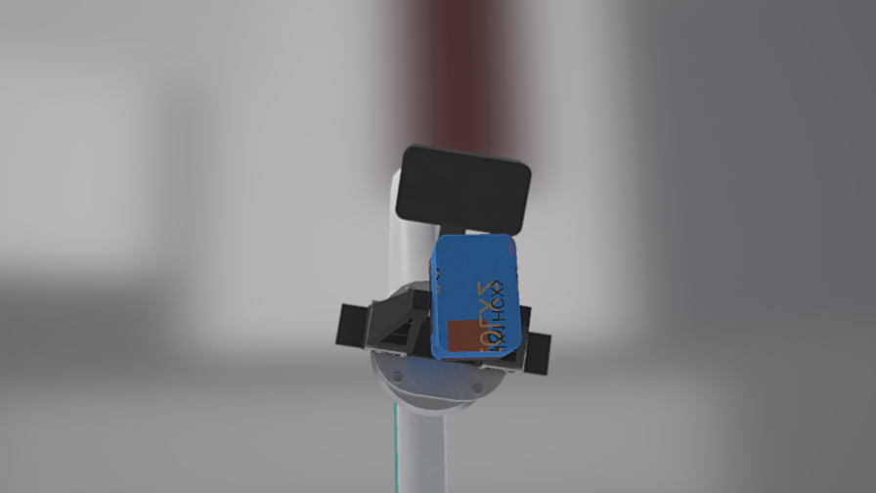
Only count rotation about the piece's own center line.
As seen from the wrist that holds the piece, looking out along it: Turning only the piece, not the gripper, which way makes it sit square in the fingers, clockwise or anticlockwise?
Anticlockwise
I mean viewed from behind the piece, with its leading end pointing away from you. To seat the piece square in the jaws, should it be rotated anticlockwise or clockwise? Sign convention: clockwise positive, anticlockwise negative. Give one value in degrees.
-10
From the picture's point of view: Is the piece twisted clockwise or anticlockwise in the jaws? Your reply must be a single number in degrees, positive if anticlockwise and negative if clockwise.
+10
